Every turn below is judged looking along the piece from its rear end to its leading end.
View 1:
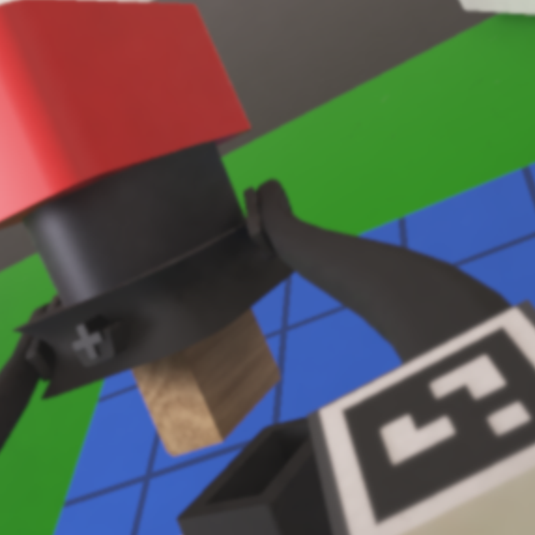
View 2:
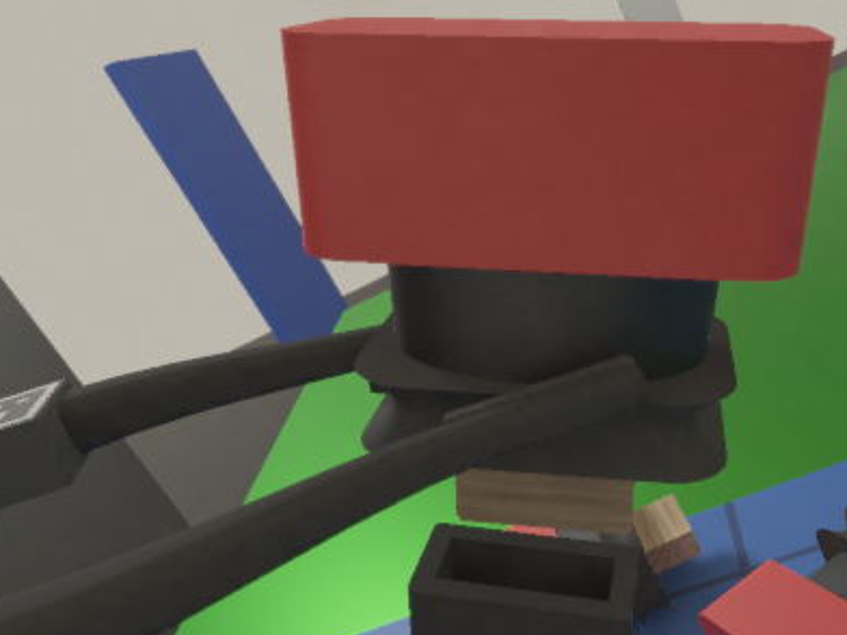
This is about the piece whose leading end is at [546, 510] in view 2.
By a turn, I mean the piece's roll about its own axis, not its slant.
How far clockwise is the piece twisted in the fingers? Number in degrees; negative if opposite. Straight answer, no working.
19
